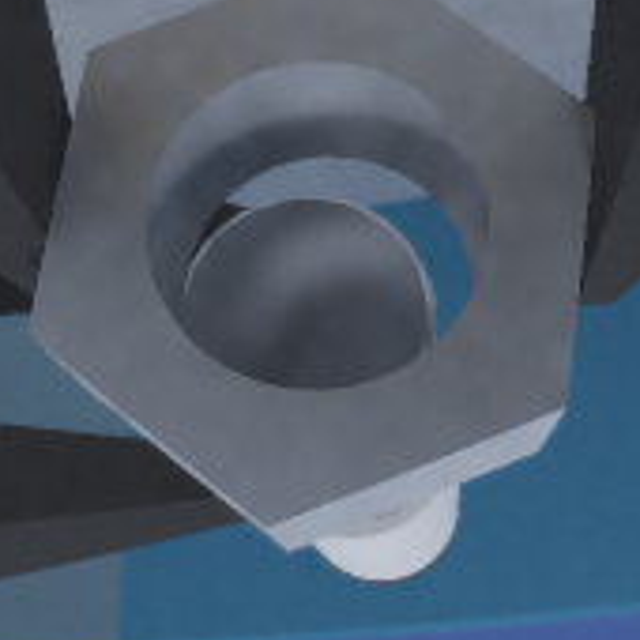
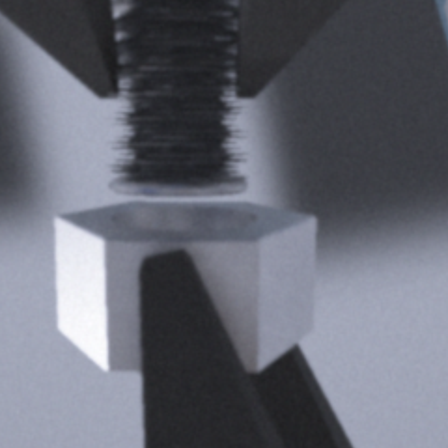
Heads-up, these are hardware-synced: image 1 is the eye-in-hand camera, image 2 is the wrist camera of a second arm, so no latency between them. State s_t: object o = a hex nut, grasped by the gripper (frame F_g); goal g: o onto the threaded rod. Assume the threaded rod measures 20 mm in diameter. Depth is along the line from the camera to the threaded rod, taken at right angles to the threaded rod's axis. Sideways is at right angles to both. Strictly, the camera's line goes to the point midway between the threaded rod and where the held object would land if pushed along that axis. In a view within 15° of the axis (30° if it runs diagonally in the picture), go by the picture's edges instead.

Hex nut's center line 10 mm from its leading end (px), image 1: (321, 253)
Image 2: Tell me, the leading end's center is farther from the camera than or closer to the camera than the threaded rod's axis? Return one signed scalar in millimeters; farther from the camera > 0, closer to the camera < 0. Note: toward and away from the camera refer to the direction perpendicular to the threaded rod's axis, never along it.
2
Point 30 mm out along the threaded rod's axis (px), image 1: (247, 176)
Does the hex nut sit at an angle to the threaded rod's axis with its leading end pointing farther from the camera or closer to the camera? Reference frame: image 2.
Closer
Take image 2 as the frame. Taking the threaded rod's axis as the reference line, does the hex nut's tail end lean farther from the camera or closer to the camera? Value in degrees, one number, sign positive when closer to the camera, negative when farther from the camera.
-2.3
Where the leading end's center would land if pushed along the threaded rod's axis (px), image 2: (185, 189)
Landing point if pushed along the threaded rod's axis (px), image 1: (333, 307)
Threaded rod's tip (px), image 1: (303, 315)
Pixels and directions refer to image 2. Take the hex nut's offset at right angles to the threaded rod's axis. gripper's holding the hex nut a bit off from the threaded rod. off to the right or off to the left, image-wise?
to the right
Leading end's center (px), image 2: (185, 217)
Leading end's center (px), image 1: (328, 293)
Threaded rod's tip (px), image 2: (178, 191)
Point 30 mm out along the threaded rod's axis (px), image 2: (179, 396)
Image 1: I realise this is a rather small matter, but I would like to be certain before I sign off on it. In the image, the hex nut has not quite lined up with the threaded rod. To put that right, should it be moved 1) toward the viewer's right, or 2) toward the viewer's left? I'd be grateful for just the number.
2
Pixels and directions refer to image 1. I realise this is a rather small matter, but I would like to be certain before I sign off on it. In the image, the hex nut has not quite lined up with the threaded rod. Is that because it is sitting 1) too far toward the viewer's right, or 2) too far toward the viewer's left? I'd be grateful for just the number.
1
